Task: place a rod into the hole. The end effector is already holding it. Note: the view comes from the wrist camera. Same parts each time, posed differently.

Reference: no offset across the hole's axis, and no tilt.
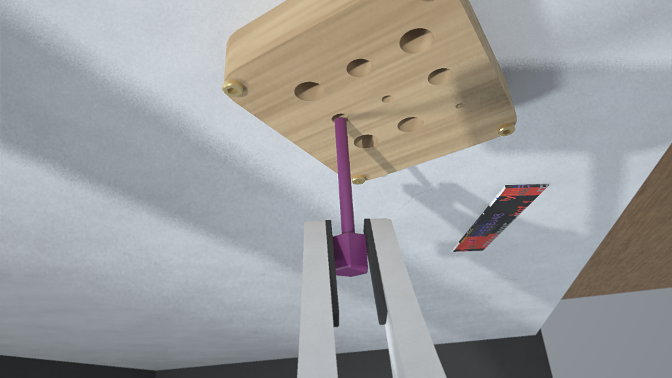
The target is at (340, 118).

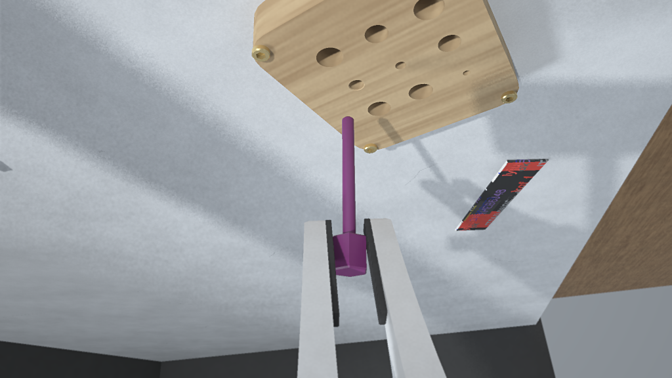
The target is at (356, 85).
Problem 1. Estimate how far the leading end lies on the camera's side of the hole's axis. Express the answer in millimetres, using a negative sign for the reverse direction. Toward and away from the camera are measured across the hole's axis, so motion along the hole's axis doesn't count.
7.1
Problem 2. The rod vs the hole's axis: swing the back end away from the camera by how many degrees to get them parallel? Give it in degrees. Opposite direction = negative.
-0.4
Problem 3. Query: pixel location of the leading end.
(347, 118)
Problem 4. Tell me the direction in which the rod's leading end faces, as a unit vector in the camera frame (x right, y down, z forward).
[0.00, -0.90, 0.43]

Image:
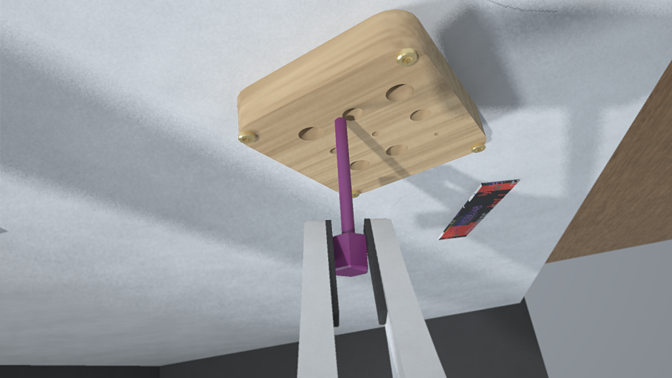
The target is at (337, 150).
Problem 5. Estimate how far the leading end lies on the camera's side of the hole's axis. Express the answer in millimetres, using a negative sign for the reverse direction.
29.4
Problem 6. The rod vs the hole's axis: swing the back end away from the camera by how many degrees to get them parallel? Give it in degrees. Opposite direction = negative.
2.9
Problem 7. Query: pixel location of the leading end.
(340, 119)
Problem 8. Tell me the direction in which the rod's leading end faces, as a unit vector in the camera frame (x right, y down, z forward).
[-0.06, -0.90, 0.44]

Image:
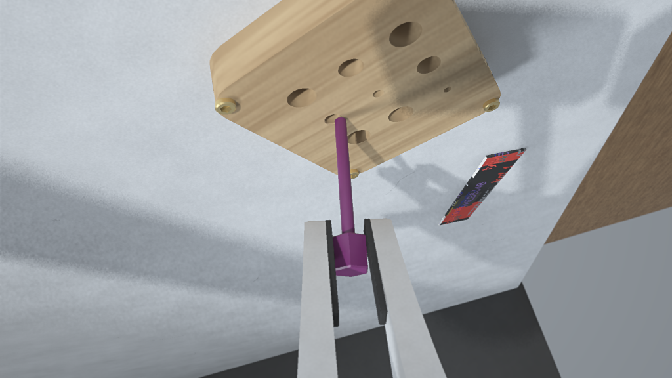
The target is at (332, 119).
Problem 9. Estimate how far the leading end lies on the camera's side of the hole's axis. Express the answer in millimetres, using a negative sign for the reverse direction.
-0.7
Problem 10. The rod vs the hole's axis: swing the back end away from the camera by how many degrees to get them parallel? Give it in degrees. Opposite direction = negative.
3.5
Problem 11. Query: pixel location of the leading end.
(340, 119)
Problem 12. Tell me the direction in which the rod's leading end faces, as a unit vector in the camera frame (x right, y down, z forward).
[-0.06, -0.90, 0.44]

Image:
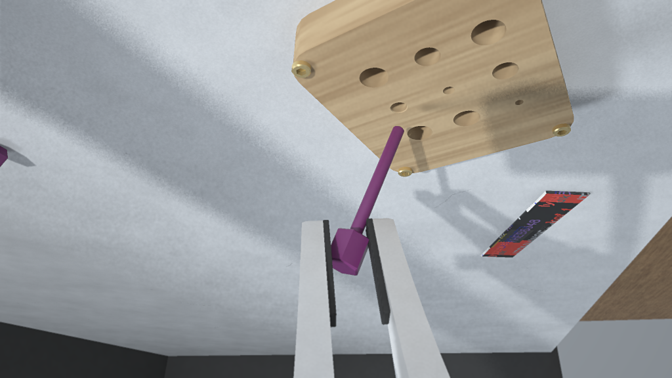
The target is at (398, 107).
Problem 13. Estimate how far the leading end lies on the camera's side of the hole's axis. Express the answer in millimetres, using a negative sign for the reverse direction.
-1.2
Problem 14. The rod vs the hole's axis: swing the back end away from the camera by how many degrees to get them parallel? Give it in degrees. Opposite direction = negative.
5.2
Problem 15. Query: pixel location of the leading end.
(399, 128)
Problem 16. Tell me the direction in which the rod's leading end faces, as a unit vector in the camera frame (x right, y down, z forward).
[0.38, -0.81, 0.45]

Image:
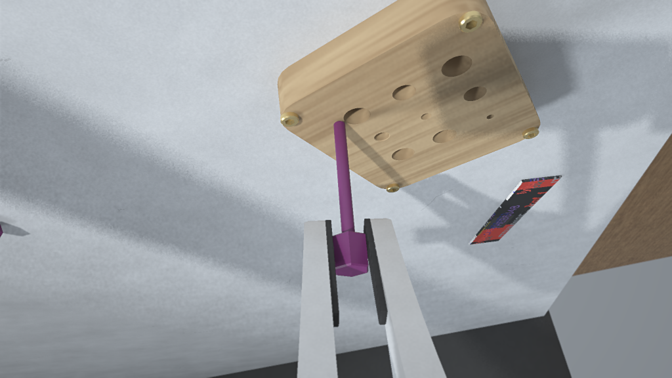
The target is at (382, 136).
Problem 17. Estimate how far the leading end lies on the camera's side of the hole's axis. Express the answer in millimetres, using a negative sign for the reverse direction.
16.3
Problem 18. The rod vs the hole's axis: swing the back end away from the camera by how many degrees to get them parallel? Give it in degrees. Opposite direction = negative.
4.0
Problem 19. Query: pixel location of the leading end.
(339, 123)
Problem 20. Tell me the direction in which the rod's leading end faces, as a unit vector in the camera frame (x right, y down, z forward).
[-0.06, -0.87, 0.49]

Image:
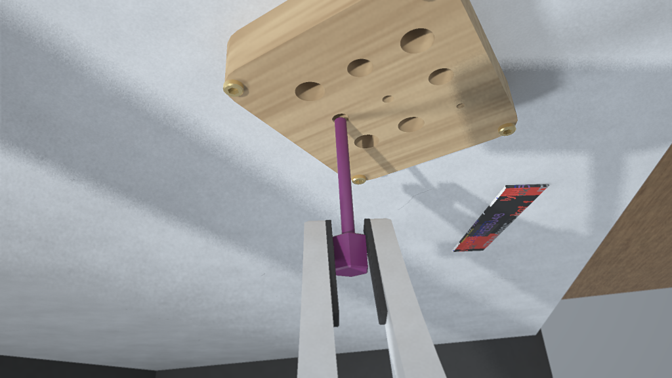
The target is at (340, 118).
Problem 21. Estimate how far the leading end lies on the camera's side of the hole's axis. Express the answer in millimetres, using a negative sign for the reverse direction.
0.0
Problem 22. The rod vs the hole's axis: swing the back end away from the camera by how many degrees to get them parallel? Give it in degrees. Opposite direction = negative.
0.0
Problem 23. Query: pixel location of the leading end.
(340, 119)
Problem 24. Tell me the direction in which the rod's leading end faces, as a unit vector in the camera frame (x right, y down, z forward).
[-0.06, -0.90, 0.44]
